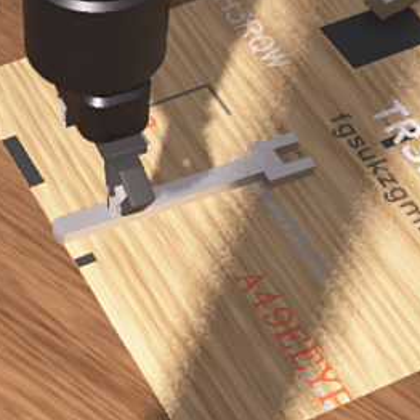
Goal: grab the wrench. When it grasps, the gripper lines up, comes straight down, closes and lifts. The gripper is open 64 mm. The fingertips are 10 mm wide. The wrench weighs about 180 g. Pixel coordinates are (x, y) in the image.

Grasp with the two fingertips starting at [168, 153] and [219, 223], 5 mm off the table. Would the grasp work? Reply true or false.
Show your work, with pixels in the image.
Way in: clear.
The fingers overlap it by 3 mm from their tips.
Width at the pads: 14 mm
Once gripped, the pads press on it head-on.
Weight: about 180 g
Center of mass: [193, 188], 0 mm horizontally from the middle of where it's gripped
The pads can hold that.
Answer: true
